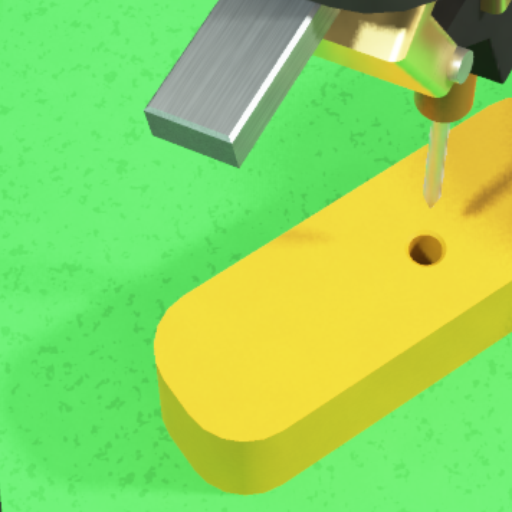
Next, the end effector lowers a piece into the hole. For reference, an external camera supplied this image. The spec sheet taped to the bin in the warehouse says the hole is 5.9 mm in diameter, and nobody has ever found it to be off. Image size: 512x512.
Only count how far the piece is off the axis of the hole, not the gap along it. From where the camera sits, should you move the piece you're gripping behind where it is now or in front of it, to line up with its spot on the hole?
In front
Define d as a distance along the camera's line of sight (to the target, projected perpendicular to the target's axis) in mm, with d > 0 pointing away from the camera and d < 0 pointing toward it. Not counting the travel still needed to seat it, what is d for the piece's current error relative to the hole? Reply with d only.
1
